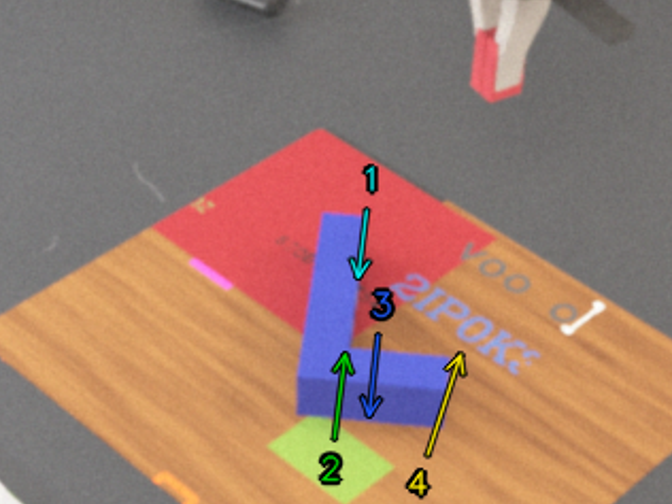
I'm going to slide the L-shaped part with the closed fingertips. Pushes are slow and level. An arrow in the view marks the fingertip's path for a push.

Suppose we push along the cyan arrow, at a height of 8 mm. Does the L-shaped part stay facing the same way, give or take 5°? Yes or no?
Yes
